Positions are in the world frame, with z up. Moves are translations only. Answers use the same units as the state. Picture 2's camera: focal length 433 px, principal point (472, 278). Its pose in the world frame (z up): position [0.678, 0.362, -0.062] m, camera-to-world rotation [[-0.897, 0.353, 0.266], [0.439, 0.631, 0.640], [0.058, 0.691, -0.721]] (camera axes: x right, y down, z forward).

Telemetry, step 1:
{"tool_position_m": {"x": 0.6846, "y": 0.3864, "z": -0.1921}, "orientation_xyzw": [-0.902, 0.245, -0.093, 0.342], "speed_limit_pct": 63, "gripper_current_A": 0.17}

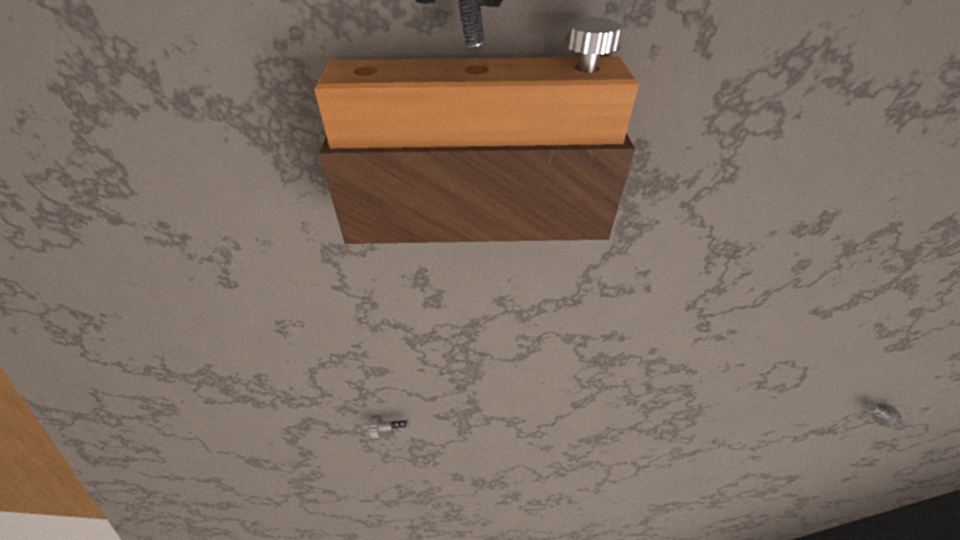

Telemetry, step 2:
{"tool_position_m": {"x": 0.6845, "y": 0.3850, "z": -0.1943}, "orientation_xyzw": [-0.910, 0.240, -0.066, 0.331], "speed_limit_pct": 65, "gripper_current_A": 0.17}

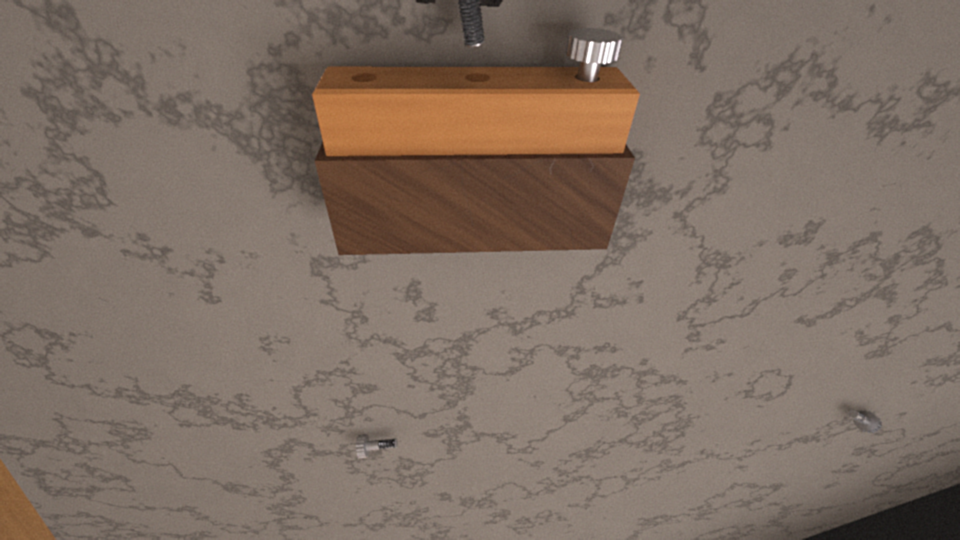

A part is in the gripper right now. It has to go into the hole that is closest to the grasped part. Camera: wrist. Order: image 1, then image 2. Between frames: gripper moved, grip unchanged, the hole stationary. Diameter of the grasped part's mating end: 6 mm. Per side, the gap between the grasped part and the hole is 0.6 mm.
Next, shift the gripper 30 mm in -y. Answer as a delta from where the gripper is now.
{"x": 0.0000, "y": -0.0300, "z": 0.0000}
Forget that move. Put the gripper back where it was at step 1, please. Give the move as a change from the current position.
{"x": 0.0001, "y": 0.0014, "z": 0.0022}
